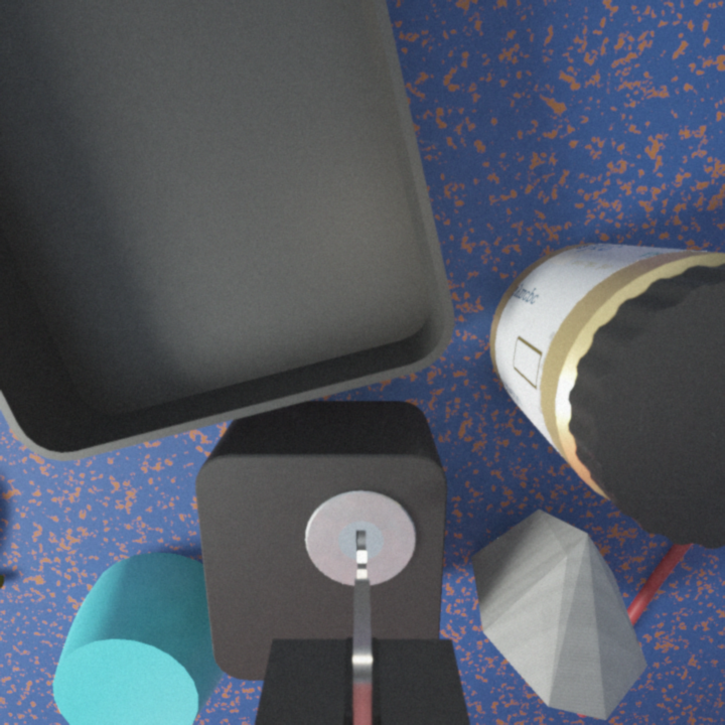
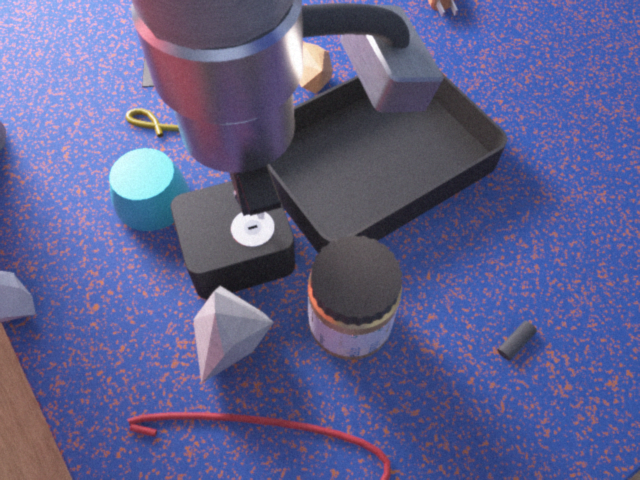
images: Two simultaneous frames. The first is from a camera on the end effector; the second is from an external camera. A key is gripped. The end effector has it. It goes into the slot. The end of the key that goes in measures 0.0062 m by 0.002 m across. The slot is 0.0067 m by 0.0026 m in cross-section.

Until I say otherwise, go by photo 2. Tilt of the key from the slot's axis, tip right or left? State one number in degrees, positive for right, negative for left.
9
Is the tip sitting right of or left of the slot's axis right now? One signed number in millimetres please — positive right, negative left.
7.9
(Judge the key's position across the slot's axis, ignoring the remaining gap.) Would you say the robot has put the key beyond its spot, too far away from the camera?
Yes
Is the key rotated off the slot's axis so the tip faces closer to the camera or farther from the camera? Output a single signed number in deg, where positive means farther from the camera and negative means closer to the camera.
1
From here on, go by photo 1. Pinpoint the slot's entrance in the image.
(360, 540)
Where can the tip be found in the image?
(361, 533)
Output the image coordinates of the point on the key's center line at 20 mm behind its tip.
(362, 603)
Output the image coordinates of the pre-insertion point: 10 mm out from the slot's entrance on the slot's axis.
(360, 566)
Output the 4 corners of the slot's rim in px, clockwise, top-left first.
(356, 530), (365, 530), (365, 551), (356, 551)
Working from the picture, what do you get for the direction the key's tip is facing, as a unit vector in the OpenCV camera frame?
[0.00, -0.43, 0.90]
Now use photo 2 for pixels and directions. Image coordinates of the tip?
(263, 218)
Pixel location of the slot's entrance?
(252, 227)
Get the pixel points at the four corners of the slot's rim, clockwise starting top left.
(247, 227), (257, 224), (258, 227), (248, 230)
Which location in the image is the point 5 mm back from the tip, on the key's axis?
(261, 214)
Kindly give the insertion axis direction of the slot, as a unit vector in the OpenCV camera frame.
[-0.01, 0.50, 0.87]
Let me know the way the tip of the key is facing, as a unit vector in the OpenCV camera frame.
[0.14, 0.45, 0.88]
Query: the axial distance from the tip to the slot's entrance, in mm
8.0
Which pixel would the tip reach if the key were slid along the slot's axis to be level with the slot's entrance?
(264, 224)
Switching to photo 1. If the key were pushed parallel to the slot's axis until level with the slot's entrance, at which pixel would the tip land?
(361, 514)
